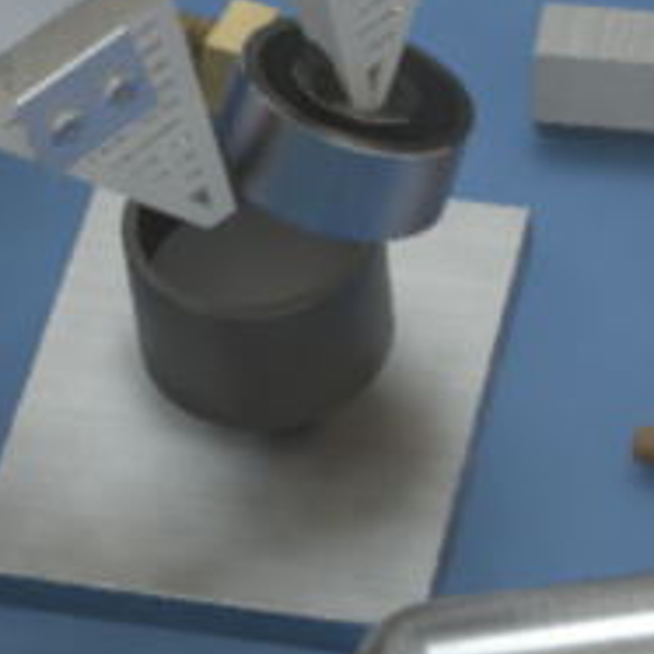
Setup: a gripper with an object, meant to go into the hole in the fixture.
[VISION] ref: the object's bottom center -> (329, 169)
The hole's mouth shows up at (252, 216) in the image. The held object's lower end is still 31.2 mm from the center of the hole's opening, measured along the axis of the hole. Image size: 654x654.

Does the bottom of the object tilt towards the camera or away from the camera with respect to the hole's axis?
Towards

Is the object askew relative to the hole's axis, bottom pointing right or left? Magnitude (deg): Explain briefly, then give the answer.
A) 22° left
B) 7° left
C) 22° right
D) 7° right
Bottom at (329, 169)
10 mm back along its center line: (349, 110)
If it were straight, that would be at (323, 120)
The difference has a component of 27.4 px right
At about 7.3 px/mm, that's 27.4 / 7.3 = 3.8 mm
Its tail end leans asin(3.8 / 10) = 22° that way, so its bottom points left
Final answer: A

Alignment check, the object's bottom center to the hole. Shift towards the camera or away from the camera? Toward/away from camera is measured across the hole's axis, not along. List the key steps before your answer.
Bottom at (329, 169), hole at (252, 216)
Gap along the axis ≈ 31.2 mm
Pushed straight in, it lands at (345, 315)
Its miss has a component of 109.7 px towards the camera
Scale that way ≈ 5.2 px/mm
Offset = 109.7 / 5.2 = 21.1 mm
Final answer: Away

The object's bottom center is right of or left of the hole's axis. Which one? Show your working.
Bottom at (329, 169), hole at (252, 216)
Gap along the axis ≈ 31.2 mm
Pushed straight in, it lands at (345, 315)
Its miss has a component of 81.0 px right
Scale that way ≈ 6.91 px/mm
Offset = 81.0 / 6.91 = 11.7 mm
Final answer: Right

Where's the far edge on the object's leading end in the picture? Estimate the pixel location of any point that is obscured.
(309, 102)

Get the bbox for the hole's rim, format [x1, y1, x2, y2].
[136, 130, 368, 305]

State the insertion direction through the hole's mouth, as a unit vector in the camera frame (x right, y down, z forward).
[0.05, 0.70, 0.72]

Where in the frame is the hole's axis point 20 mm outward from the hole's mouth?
(239, 124)
